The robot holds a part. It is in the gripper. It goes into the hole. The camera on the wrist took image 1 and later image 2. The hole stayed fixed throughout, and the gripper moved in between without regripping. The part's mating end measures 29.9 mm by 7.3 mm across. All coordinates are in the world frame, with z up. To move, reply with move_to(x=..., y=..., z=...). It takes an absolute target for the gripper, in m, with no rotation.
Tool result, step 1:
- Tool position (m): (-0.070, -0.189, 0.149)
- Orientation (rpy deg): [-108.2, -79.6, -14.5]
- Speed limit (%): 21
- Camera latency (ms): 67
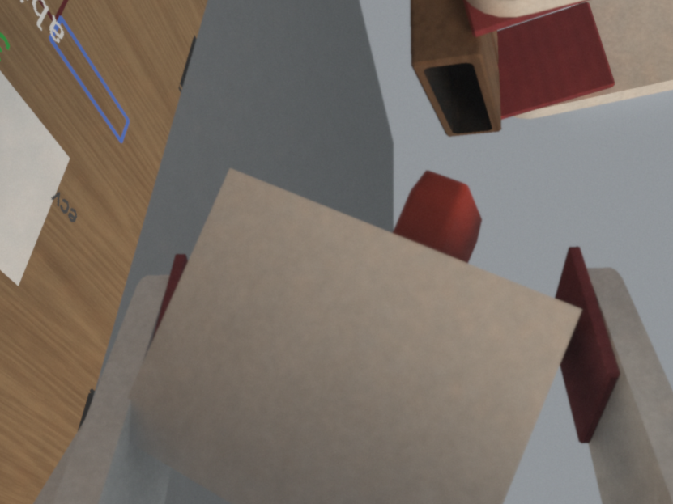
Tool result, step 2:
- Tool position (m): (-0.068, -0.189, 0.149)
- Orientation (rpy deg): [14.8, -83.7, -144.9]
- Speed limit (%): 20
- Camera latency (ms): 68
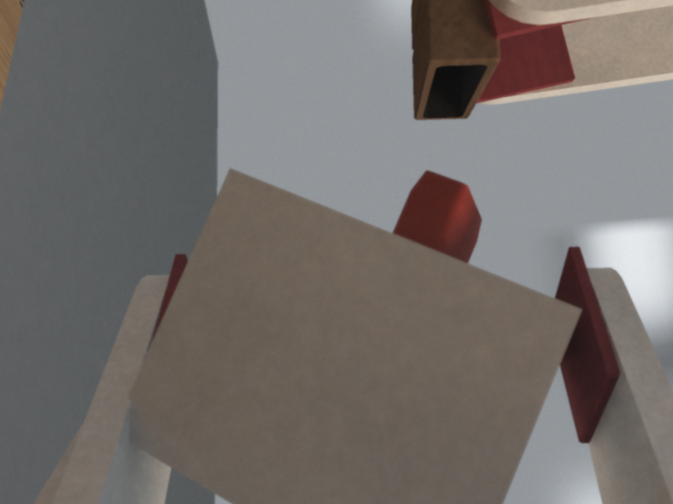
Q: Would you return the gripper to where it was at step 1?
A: move_to(x=-0.070, y=-0.189, z=0.149)
